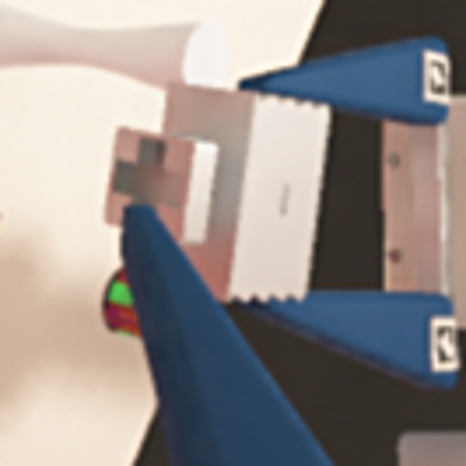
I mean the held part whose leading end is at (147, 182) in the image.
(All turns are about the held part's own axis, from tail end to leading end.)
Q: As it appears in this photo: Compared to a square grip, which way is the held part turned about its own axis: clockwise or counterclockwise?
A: clockwise
